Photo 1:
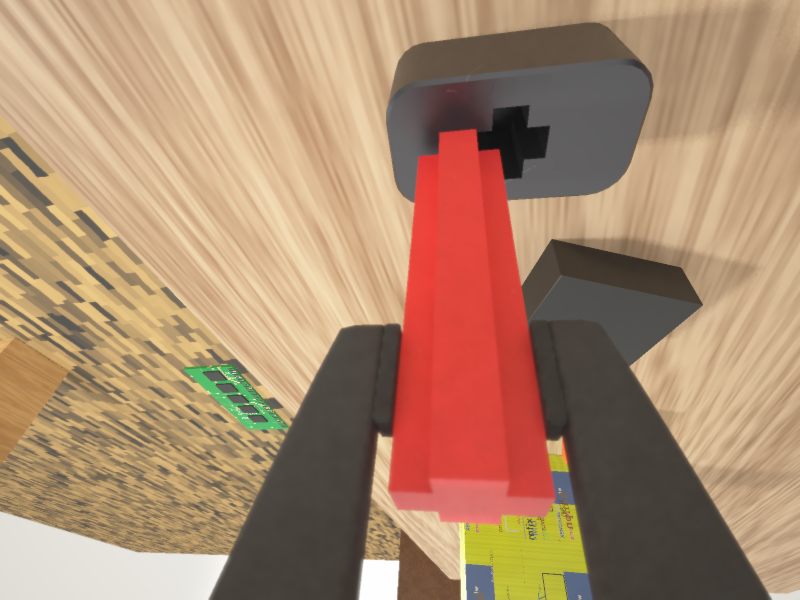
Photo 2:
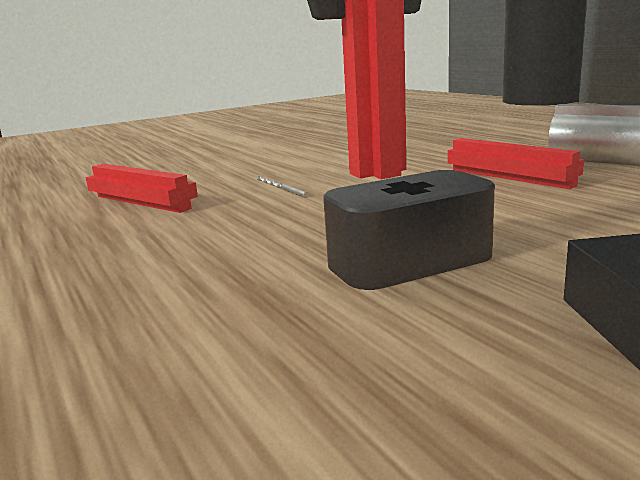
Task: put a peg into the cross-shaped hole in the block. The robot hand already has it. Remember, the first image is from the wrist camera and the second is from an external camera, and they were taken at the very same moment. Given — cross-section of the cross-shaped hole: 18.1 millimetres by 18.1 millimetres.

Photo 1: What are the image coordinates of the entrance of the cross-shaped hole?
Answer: (508, 145)
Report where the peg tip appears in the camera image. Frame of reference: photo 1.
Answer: (458, 168)
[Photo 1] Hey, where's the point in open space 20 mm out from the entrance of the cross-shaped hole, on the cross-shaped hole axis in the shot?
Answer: (519, 192)
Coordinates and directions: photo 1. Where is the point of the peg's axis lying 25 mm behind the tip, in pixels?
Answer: (461, 238)
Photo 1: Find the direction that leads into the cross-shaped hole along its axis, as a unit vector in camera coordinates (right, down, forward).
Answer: [0.07, -0.74, 0.67]
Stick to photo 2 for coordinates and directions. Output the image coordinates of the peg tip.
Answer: (378, 171)
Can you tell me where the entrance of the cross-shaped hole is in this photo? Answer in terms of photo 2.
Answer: (407, 187)
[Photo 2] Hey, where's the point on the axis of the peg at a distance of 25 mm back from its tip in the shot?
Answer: (375, 97)
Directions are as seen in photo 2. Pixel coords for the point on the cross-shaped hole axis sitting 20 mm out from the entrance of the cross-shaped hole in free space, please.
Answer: (406, 131)
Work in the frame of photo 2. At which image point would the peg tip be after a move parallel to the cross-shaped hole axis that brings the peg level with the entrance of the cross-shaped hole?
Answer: (378, 193)
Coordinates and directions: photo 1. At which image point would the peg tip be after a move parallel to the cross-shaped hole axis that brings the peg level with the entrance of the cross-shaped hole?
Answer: (457, 152)
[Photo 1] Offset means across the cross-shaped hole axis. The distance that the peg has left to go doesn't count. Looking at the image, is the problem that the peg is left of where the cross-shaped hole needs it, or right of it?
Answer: It's left of it.
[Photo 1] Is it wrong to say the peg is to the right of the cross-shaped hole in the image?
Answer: Yes
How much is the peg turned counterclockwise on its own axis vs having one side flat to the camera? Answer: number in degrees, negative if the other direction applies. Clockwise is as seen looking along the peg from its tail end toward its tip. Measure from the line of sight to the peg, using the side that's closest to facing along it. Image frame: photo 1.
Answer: 0
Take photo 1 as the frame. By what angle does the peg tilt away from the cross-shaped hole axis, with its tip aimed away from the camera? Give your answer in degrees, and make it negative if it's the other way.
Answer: -1
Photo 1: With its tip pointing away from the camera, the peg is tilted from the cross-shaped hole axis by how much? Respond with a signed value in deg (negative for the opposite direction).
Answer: -1
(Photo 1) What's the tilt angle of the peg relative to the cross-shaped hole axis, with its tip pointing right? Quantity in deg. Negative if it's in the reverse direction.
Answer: 1
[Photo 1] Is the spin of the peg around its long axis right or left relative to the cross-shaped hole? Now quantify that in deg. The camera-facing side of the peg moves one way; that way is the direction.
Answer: 1 deg left
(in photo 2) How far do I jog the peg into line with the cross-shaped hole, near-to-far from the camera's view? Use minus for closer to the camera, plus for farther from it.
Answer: +6 mm
